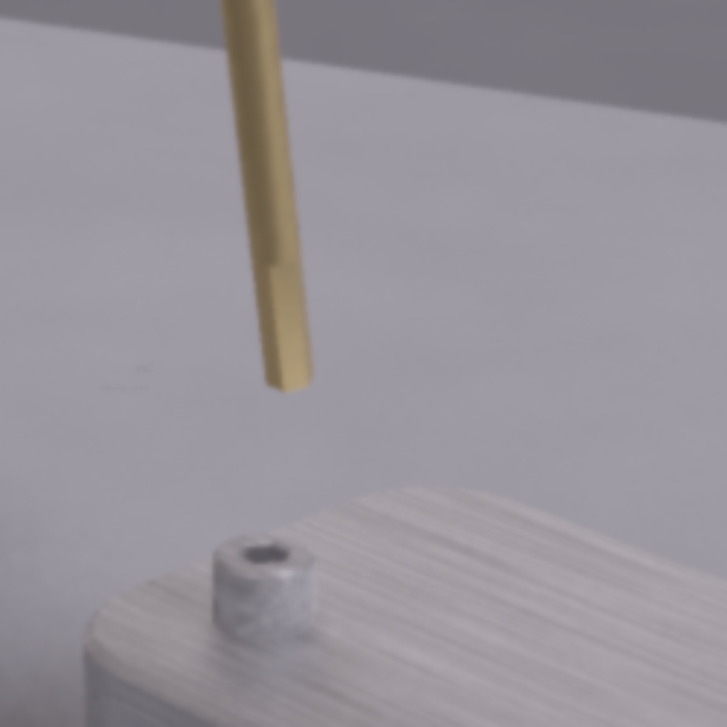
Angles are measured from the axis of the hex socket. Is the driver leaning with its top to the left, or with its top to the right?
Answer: Top to the left
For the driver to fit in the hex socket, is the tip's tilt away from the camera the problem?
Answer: Yes
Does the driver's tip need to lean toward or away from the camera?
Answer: It needs to lean toward the camera.
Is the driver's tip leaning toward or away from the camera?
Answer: It's leaning away from the camera.
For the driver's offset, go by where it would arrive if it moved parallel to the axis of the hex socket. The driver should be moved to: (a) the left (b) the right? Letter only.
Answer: a
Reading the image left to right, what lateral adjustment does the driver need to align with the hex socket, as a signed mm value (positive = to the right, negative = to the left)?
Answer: -2 mm
